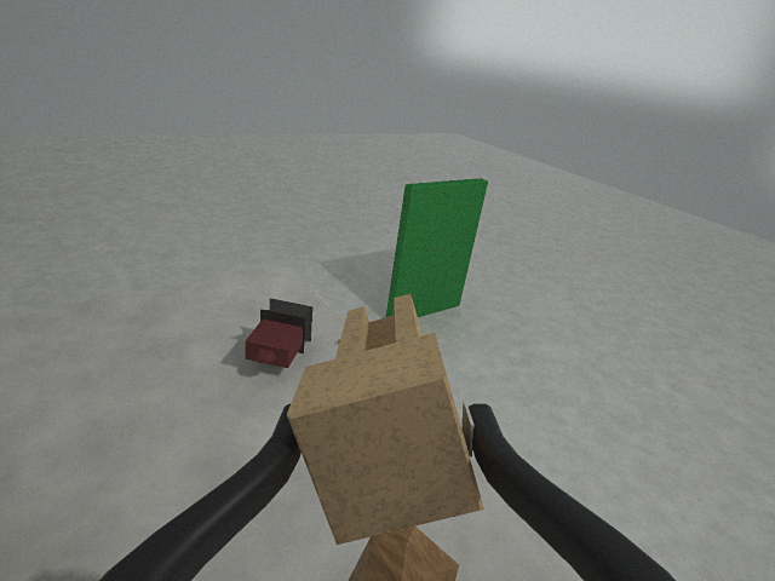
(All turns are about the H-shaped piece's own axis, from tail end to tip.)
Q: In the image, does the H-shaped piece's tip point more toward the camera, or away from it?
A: away
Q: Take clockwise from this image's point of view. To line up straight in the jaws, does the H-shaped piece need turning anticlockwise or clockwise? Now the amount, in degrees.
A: clockwise, 16.2°
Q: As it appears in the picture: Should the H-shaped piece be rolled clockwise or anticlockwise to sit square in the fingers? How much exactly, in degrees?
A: clockwise, 16.2°
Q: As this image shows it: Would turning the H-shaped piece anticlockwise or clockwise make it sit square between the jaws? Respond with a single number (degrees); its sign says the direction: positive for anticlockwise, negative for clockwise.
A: -16.2
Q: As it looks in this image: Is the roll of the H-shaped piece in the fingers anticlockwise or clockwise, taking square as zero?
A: anticlockwise
